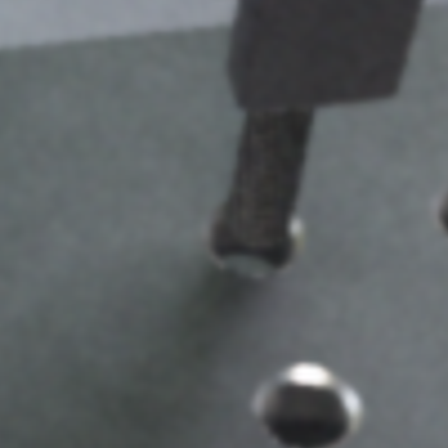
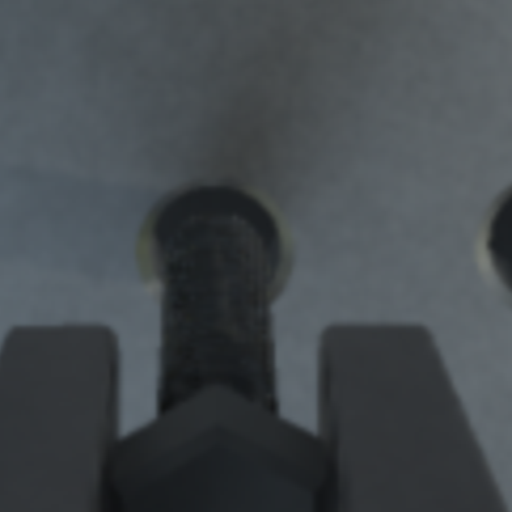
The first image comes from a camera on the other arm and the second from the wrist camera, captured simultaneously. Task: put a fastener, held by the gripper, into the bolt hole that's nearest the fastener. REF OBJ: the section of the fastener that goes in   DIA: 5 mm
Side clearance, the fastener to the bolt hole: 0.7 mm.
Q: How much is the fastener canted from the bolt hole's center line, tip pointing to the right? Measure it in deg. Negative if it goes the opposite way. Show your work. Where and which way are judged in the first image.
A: Tip at (258, 222)
10 mm back along its center line: (276, 132)
If it were straight, that would be at (276, 132)
The difference has a component of 0.1 px to the right
At about 14.08 px/mm, that's 0.1 / 14.08 = 0.0 mm
Its rear end leans asin(0.0 / 10) = 0° that way
Final answer: 0
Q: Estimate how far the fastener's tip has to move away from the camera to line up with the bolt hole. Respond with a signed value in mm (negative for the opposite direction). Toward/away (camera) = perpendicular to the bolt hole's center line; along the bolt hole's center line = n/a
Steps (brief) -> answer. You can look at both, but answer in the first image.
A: The first image: tip at (258, 222), bolt hole at (253, 236)
The second image: tip at (215, 260), bolt hole at (215, 252)
Let g be the gap along the axis, d the offset away from the first image's camera, and s the offset to the right in the first image
s ≈ 0.2 mm
In the first image it looks 1.1 mm out along the axis: 0.66 g + 0.75 d = 1.1
In the second image it looks 0.0 mm across the axis (right is positive): -0.93 d + 0.36 s = 0.0
Solving: g = 1.6 mm, d = 0.1 mm
Final answer: -0.1
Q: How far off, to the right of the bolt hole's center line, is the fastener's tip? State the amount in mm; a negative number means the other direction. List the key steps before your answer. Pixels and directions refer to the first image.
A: Tip at (258, 222), bolt hole at (253, 236)
Gap along the axis ≈ 1.6 mm
Pushed straight in, it lands at (255, 236)
Its miss has a component of 2.2 px to the right
Scale that way ≈ 13.7 px/mm
Offset = 2.2 / 13.7 = 0.2 mm
Final answer: 0.2
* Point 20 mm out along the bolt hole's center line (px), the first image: (289, 52)
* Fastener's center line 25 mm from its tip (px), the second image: (218, 474)
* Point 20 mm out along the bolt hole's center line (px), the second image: (216, 412)
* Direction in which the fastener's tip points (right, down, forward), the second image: [0.00, -0.25, 0.97]
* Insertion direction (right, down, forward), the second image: [0.00, -0.25, 0.97]
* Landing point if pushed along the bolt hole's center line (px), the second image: (215, 249)
